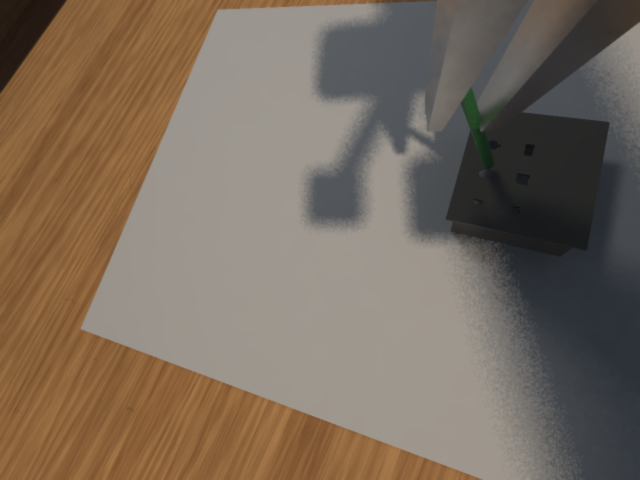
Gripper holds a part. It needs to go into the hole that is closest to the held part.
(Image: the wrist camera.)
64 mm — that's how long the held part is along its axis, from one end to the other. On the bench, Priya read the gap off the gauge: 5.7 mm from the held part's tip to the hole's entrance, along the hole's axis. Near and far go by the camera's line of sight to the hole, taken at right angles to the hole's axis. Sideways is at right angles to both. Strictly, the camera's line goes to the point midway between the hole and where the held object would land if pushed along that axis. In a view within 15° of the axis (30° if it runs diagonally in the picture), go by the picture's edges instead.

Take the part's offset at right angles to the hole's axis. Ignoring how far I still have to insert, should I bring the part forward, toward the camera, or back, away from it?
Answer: I should bring it forward.

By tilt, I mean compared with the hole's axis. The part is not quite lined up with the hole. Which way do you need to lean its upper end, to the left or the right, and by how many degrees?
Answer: To the right, 16°

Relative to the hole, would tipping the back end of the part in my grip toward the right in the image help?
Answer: Yes

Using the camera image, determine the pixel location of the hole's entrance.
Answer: (485, 173)

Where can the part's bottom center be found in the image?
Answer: (488, 163)

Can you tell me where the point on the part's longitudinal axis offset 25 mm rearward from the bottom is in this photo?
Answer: (479, 137)

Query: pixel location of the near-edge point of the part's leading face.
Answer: (487, 168)

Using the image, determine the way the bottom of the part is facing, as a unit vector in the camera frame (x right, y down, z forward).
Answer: [0.54, 0.29, 0.79]

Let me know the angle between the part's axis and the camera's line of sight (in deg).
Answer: 29

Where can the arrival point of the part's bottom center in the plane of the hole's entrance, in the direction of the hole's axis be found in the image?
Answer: (486, 169)

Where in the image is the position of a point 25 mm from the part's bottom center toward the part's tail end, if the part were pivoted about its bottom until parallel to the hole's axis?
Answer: (499, 133)
